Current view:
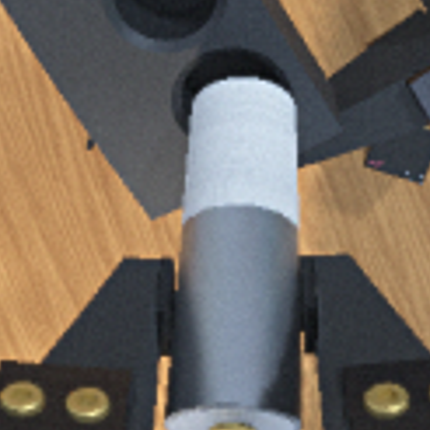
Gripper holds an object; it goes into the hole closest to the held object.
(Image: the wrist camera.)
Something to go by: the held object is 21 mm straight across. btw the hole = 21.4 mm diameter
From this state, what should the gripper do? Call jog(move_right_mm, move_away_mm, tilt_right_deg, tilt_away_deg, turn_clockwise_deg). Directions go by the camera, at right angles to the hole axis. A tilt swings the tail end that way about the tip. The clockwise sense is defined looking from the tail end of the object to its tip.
jog(-2.4, 0.0, 2, -22, 0)
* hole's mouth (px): (231, 101)
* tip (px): (243, 110)
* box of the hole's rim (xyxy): [180, 56, 283, 144]
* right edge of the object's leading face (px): (295, 110)
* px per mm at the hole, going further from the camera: 4.2
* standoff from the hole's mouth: 4.3 mm
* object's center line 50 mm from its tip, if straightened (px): (248, 252)
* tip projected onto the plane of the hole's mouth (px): (243, 101)
